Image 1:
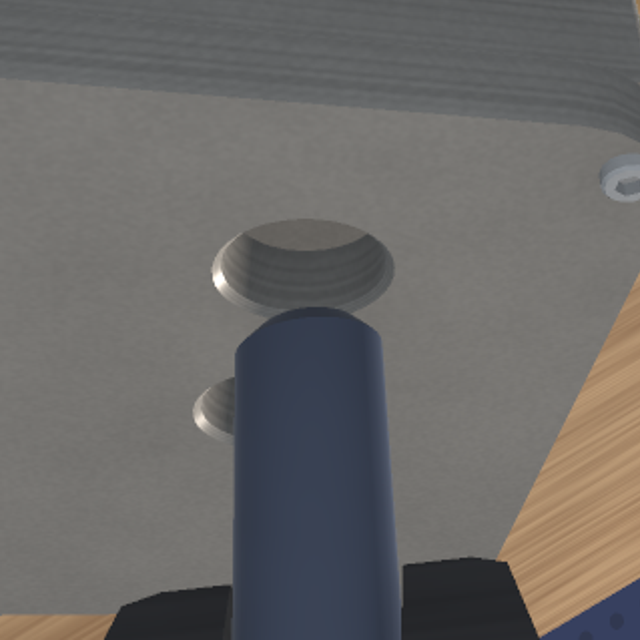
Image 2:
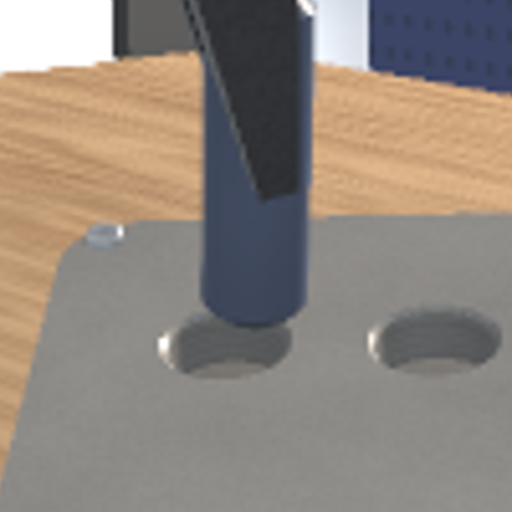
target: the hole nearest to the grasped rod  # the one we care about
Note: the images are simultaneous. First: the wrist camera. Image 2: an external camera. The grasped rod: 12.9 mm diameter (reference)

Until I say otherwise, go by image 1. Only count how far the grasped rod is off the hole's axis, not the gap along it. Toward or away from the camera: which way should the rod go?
Toward the camera
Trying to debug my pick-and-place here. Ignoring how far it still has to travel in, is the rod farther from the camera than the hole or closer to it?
Farther
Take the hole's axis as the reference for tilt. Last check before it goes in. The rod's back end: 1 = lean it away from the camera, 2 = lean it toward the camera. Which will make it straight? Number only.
2
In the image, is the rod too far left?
No
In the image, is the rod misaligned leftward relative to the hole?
No
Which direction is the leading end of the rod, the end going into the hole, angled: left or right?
left
